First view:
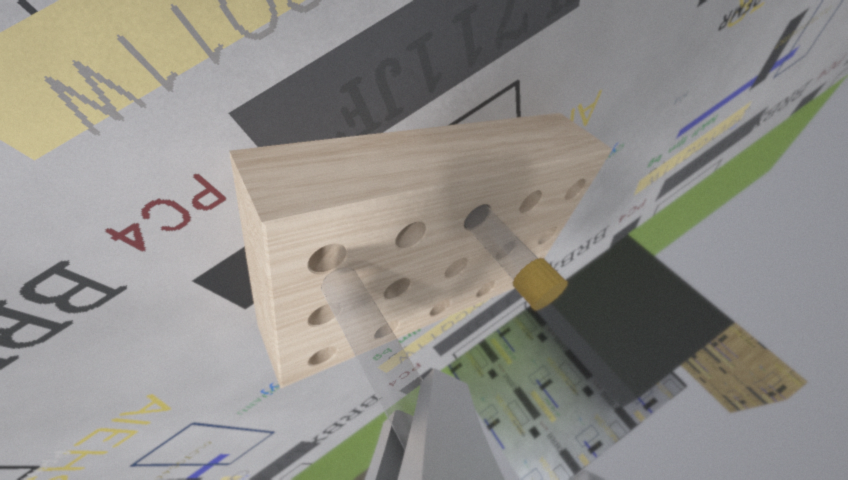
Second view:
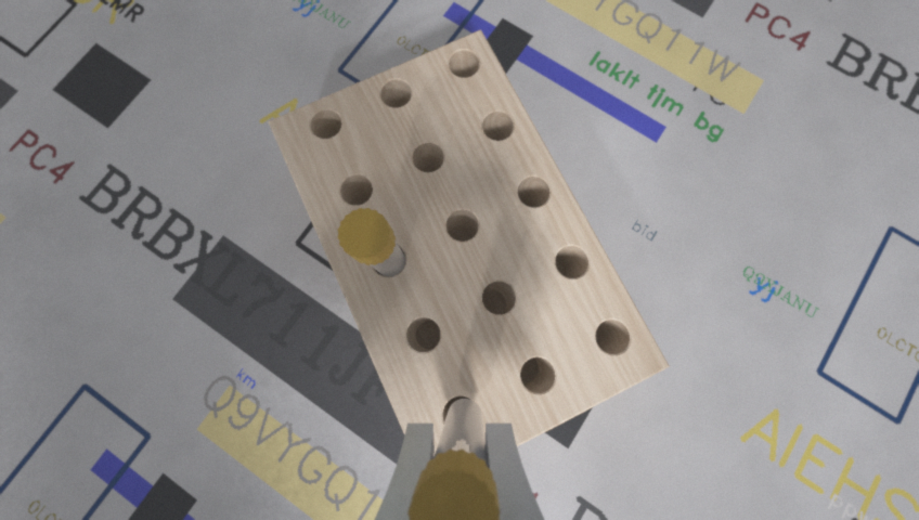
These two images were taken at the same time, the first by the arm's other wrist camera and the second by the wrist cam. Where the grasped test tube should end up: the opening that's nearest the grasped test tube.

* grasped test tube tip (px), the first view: [338, 280]
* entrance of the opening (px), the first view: [328, 259]
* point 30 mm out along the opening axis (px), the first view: [367, 329]
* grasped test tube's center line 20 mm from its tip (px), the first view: [364, 326]
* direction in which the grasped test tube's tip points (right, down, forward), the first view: [-0.52, -0.64, 0.56]
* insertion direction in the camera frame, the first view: [-0.52, -0.67, 0.53]
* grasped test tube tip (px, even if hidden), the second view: [464, 416]
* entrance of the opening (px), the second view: [460, 414]
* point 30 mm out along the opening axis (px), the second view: [460, 433]
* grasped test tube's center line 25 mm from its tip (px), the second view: [463, 434]
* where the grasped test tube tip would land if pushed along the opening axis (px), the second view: [464, 412]
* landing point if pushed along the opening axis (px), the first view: [328, 262]
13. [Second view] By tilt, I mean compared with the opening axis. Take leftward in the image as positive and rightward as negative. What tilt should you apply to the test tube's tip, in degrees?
2°
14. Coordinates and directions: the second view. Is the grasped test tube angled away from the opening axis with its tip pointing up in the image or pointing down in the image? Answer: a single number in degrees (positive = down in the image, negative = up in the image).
-1
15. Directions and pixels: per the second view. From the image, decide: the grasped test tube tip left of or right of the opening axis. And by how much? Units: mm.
1.6 mm right
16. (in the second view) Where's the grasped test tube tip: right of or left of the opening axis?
right
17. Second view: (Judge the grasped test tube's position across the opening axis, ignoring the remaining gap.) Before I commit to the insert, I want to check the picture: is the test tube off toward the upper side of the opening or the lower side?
It's off toward the upper side in the picture.
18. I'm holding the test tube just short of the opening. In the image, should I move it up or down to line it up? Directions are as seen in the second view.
down
